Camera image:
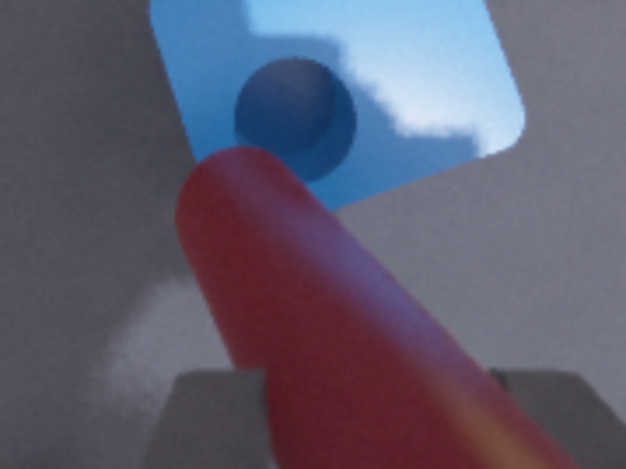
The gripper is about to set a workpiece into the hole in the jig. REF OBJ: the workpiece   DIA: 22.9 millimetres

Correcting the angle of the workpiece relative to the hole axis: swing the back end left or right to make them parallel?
Left
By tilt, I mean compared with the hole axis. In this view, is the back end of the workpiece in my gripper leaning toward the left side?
No
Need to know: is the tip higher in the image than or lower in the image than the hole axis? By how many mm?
Lower, 13.5 mm
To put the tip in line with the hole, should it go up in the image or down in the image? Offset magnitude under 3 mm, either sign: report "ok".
Up
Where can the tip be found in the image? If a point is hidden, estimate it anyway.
(237, 210)
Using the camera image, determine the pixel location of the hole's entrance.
(295, 120)
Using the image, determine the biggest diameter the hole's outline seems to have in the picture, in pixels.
128 px
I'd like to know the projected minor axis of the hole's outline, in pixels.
122 px
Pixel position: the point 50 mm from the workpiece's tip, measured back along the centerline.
(327, 346)
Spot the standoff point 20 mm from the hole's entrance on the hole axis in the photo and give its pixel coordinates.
(309, 146)
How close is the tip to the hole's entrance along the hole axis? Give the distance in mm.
Hard to tell when looking along the axis: about 0 to 12 mm. A side view would help.
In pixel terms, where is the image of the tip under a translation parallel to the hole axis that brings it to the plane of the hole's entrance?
(234, 195)
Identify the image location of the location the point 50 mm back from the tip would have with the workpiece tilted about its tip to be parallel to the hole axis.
(261, 342)
